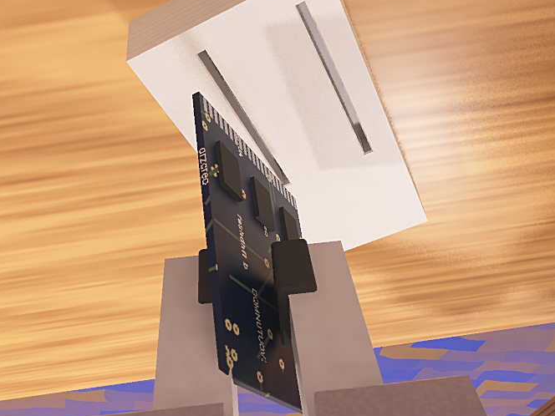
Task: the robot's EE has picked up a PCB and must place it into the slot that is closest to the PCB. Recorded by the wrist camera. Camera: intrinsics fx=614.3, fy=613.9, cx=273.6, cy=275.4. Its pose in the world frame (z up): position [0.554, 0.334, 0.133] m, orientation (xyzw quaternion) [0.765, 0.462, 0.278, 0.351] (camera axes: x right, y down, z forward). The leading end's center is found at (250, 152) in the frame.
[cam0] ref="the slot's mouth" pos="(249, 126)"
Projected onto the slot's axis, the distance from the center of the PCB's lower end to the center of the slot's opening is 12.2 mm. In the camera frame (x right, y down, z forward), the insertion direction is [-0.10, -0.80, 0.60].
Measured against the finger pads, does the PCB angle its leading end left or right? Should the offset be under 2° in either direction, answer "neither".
neither
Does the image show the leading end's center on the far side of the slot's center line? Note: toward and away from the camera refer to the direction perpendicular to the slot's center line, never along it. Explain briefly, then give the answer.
Leading end at (250, 152), slot at (249, 126)
Gap along the axis ≈ 12.2 mm
Pushed straight in, it lands at (246, 118)
Its miss has a component of 8.6 px towards the camera
Scale that way ≈ 3.34 px/mm
Offset = 8.6 / 3.34 = 2.6 mm
Answer: No
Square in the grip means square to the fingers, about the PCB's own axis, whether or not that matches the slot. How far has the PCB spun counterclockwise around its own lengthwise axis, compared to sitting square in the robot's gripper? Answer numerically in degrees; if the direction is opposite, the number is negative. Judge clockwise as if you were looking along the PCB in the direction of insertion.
+26
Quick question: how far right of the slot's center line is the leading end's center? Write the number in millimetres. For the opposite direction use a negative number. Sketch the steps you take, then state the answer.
Leading end at (250, 152), slot at (249, 126)
Gap along the axis ≈ 12.2 mm
Pushed straight in, it lands at (246, 118)
Its miss has a component of 1.8 px left
Scale that way ≈ 4.17 px/mm
Offset = 1.8 / 4.17 = 0.4 mm
Answer: -0.4
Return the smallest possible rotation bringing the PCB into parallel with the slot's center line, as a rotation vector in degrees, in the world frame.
[-2, -9, 0]
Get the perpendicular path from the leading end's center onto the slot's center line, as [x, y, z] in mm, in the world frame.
[2.6, -0.5, 0.0]
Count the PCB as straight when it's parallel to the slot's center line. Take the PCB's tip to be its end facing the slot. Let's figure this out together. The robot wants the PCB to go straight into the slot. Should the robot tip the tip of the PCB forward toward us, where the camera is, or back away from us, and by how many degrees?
Back away from us, 9 degrees.
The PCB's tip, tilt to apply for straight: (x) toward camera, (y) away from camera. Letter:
y
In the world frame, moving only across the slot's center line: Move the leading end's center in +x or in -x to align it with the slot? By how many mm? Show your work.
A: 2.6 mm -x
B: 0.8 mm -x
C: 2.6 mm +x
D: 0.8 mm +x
Move right ≈ 0.4 mm, along [0.37, 0.93, 0.00]
Move away from the camera ≈ 2.6 mm, along [0.93, -0.37, 0.00]
x: 0.4 × 0.37 + 2.6 × 0.93 = 2.6 mm
Answer: C
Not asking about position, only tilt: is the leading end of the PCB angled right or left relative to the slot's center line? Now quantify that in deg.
Left, 1°
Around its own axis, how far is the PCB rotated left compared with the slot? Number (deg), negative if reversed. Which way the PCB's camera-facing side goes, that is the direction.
+3
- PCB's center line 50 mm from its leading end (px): (281, 360)
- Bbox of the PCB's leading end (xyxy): [192, 91, 294, 199]
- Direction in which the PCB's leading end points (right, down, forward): [-0.13, -0.88, 0.46]
